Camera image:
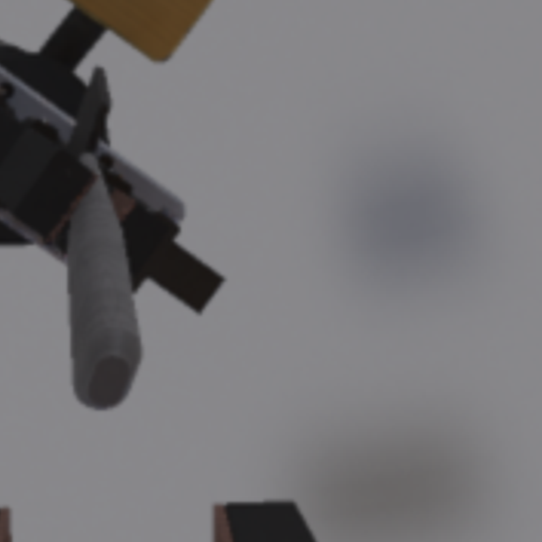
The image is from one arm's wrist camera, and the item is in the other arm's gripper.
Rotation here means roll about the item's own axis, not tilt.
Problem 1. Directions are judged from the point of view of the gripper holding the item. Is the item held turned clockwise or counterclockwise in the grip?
clockwise
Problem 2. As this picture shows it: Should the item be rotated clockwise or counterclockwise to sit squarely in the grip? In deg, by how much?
19 degrees clockwise
